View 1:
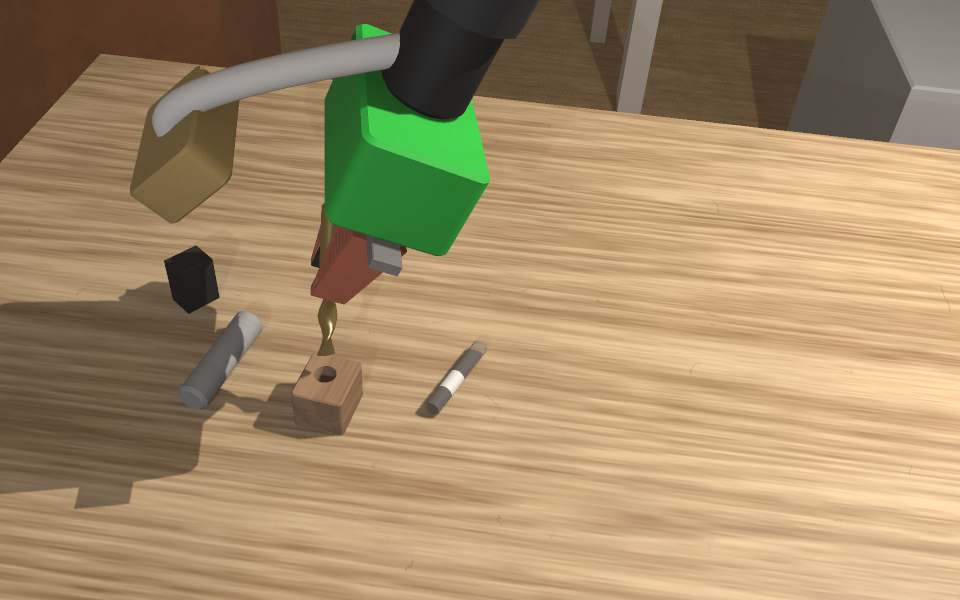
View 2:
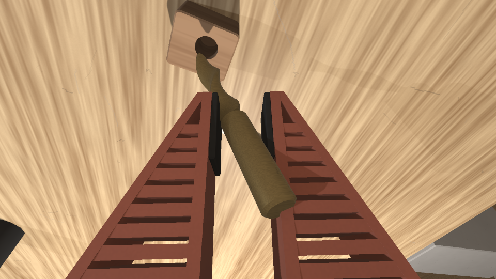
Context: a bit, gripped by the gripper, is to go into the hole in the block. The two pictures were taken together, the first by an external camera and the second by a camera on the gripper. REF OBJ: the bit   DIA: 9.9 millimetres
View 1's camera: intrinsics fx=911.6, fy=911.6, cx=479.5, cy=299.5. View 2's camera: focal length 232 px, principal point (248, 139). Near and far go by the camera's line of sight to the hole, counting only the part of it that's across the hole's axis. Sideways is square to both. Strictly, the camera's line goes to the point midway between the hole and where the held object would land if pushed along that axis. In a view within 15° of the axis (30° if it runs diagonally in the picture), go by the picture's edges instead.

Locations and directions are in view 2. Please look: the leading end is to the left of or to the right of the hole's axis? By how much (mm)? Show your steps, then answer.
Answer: Leading end at (203, 62), hole at (206, 48)
Gap along the axis ≈ 15.4 mm
Pushed straight in, it lands at (206, 50)
Its miss has a component of 1.0 px to the right
Scale that way ≈ 1.99 px/mm
Offset = 1.0 / 1.99 = 0.5 mm
Final answer: 0.5 mm right
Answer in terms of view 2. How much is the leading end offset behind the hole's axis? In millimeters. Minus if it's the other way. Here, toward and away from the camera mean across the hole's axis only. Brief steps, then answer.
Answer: View 2: leading end at (203, 62), hole at (206, 48)
View 1: leading end at (326, 353), hole at (325, 374)
Let g be the gap along the axis, d the offset away from view 2's camera, and s the offset to the right in view 2
s ≈ 0.5 mm
In view 2 it looks 6.5 mm out along the axis: 0.35 g + 0.94 d - 0.01 s = 6.5
In view 1 it looks 10.5 mm out along the axis: 0.68 g - 0.32 d + 0.66 s = 10.5
Solving: g = 15.5 mm, d = 1.2 mm
Final answer: 1.2
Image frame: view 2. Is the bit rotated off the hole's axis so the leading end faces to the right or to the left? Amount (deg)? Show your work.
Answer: Leading end at (203, 62)
50 mm back along its center line: (238, 130)
If it were straight, that would be at (183, 125)
The difference has a component of 54.2 px to the right
At about 3.1 px/mm, that's 54.2 / 3.1 = 17.5 mm
Its back end leans asin(17.5 / 50) = 20° that way, so its leading end points to the left
Final answer: 20 deg left
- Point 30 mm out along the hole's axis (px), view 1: (321, 334)
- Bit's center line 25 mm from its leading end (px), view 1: (327, 309)
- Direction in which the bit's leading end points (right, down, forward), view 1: [-0.10, 0.92, 0.37]
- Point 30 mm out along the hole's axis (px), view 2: (198, 72)
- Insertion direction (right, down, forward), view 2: [-0.03, -0.65, 0.76]
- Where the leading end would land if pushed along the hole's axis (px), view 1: (327, 374)
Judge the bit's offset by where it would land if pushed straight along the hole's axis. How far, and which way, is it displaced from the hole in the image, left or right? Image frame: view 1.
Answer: 1.3 mm right
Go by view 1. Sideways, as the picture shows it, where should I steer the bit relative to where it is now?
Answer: Further left
